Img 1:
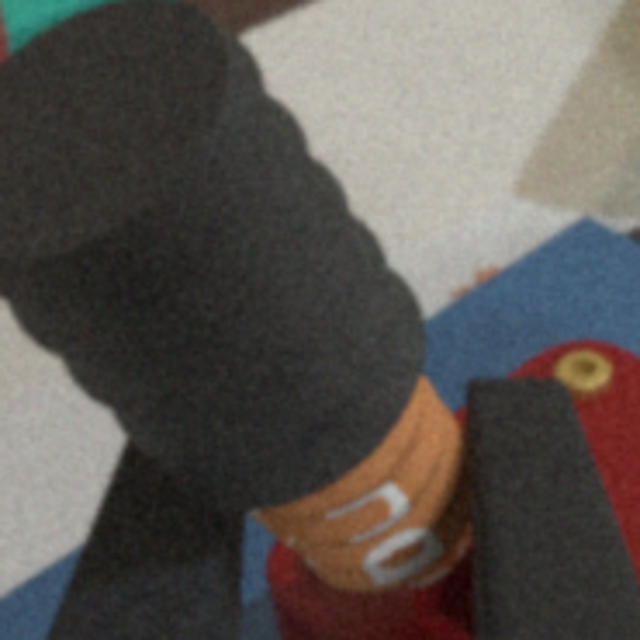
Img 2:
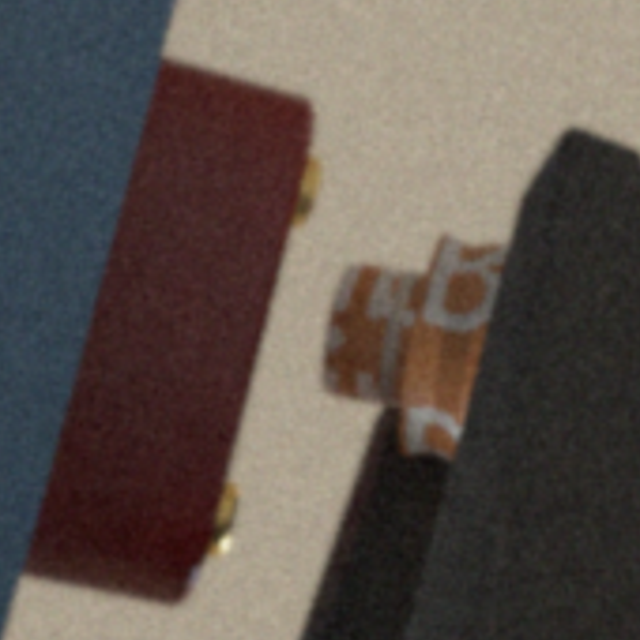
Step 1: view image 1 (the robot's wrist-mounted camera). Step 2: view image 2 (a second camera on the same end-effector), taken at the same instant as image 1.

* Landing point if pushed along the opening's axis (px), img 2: (253, 306)
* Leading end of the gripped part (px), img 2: (338, 328)
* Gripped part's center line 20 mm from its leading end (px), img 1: (291, 383)
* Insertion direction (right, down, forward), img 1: [0.10, 0.75, 0.66]
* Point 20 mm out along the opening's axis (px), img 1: (444, 383)
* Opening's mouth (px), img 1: (472, 591)
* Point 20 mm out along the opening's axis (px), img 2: (542, 427)
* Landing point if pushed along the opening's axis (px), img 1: (425, 587)
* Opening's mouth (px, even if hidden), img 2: (237, 352)
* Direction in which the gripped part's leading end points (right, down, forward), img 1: [0.38, 0.54, 0.75]
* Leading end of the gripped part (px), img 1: (417, 536)
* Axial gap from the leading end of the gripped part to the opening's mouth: 5.3 mm

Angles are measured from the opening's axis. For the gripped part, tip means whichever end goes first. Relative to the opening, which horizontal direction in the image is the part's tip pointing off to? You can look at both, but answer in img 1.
Right

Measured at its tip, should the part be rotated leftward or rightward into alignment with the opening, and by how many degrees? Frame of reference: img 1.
Leftward, 18°

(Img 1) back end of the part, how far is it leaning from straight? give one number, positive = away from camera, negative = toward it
-11°

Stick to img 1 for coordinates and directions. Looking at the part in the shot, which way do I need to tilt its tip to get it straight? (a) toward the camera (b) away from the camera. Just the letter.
a
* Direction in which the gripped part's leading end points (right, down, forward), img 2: [-0.98, -0.17, 0.06]

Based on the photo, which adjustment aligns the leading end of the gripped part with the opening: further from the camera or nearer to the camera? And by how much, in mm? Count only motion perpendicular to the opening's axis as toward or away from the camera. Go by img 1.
Nearer, 1.0 mm

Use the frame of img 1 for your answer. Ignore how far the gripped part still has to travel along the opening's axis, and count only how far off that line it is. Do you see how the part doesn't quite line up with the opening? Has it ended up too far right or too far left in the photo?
It's ended up too far left.

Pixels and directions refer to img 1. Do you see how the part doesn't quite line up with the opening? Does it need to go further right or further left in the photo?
It needs to go further right.
